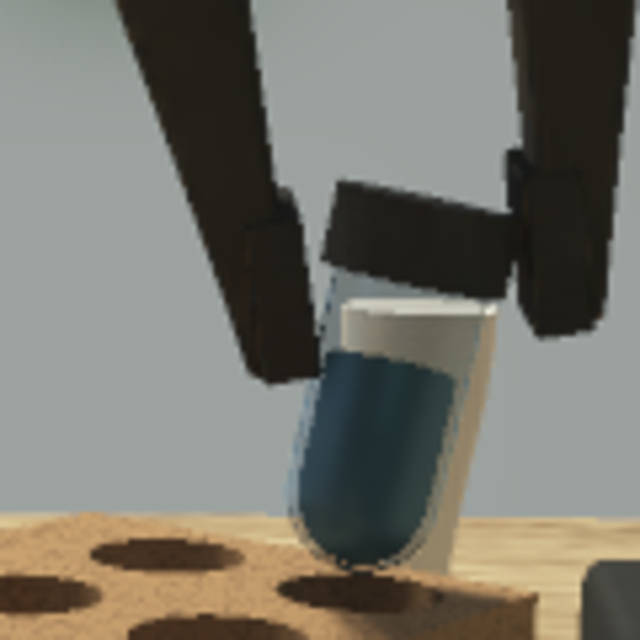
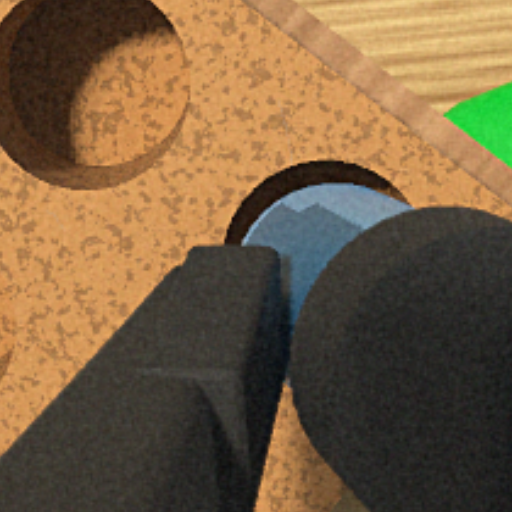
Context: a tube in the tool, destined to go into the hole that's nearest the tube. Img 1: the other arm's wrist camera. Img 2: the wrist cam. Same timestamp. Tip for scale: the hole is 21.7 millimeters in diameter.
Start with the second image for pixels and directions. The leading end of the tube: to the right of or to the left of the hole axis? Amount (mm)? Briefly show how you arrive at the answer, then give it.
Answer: Leading end at (309, 267), hole at (325, 263)
Gap along the axis ≈ 3.1 mm
Pushed straight in, it lands at (307, 262)
Its miss has a component of 17.8 px to the left
Scale that way ≈ 9.55 px/mm
Offset = 17.8 / 9.55 = 1.9 mm
=> 1.9 mm left
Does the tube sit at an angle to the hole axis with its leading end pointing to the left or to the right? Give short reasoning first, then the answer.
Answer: Leading end at (309, 267)
30 mm back along its center line: (405, 334)
If it were straight, that would be at (340, 337)
The difference has a component of 65.3 px to the right
At about 12.17 px/mm, that's 65.3 / 12.17 = 5.4 mm
Its back end leans asin(5.4 / 30) = 10° that way, so its leading end points to the left
=> Left
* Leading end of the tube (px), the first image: (345, 568)
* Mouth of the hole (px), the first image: (359, 592)
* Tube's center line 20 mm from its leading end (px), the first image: (380, 417)
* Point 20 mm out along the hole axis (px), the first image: (366, 439)
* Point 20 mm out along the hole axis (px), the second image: (346, 304)
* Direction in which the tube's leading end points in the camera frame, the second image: [-0.37, -0.11, 0.92]
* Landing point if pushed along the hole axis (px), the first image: (344, 591)
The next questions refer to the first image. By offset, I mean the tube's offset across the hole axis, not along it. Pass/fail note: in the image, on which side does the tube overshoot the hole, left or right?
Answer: Left
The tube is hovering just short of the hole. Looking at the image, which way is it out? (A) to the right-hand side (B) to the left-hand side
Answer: B
